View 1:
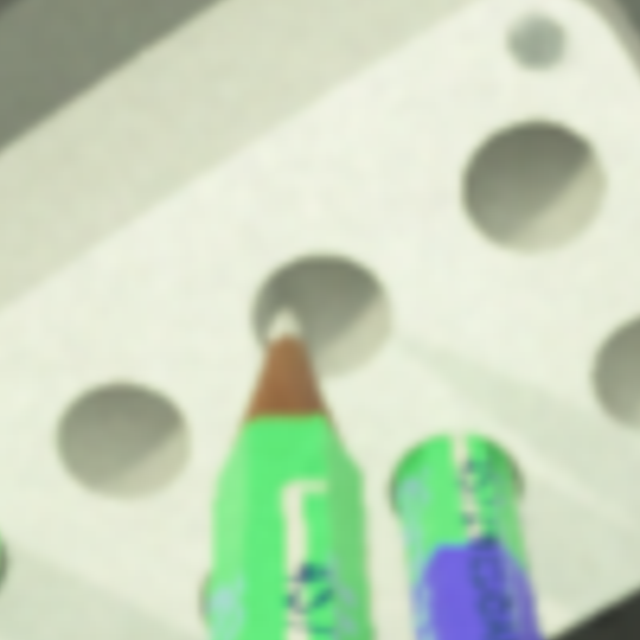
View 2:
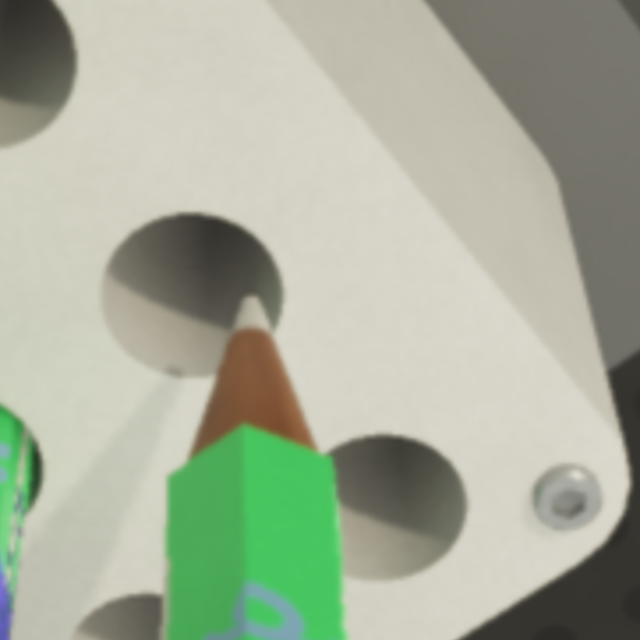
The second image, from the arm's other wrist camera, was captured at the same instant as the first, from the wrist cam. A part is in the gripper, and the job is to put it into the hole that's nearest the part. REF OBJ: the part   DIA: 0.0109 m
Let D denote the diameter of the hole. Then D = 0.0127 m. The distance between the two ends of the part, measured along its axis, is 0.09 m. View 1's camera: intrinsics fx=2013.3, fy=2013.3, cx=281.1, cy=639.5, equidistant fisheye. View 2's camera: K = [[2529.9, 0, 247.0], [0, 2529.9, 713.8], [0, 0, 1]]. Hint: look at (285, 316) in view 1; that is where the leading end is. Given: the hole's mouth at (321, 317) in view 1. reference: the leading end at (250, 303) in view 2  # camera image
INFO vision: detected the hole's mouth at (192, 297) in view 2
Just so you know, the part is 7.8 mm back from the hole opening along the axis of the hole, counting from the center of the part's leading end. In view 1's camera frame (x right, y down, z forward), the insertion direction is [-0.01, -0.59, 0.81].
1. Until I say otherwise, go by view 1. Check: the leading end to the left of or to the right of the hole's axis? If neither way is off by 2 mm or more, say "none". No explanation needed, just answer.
left
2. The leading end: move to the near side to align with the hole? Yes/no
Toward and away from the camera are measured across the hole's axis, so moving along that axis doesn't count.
no
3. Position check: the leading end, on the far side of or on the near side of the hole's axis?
near side
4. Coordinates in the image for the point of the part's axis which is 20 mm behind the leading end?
(287, 438)
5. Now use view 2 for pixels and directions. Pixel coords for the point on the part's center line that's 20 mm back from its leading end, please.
(253, 460)
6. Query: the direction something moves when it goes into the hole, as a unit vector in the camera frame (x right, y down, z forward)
[-0.01, -0.59, 0.81]
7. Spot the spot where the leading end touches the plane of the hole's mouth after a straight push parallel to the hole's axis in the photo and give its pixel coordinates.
(249, 250)
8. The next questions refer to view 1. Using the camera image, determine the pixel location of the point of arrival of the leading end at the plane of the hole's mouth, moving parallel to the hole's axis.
(284, 275)
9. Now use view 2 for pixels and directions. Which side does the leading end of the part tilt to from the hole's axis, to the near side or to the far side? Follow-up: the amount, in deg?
0 degrees
